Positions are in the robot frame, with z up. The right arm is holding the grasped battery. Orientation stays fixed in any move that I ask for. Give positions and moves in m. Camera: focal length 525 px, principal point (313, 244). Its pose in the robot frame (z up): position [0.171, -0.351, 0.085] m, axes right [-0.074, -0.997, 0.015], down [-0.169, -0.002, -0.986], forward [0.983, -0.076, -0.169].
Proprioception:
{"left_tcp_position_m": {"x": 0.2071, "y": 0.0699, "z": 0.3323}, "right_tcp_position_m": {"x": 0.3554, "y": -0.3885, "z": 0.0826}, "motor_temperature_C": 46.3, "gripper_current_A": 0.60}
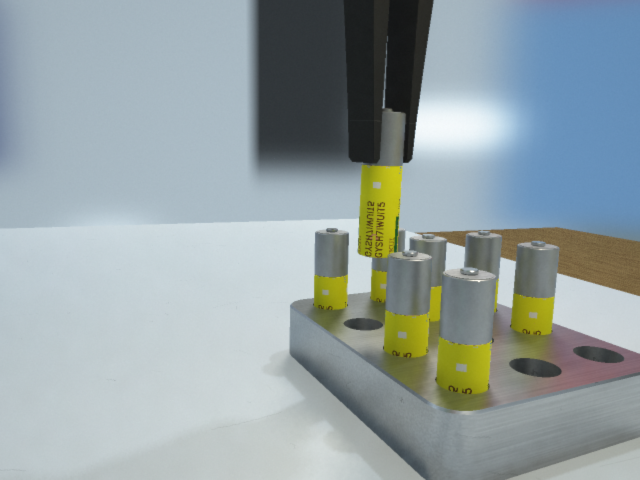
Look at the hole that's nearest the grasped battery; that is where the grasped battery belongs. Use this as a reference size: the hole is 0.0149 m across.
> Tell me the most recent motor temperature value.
46.3 C

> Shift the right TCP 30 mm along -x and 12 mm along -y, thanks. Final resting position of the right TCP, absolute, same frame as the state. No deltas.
{"x": 0.3254, "y": -0.4005, "z": 0.0826}

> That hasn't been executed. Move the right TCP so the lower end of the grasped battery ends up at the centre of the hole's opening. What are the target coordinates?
{"x": 0.3601, "y": -0.3850, "z": 0.0547}
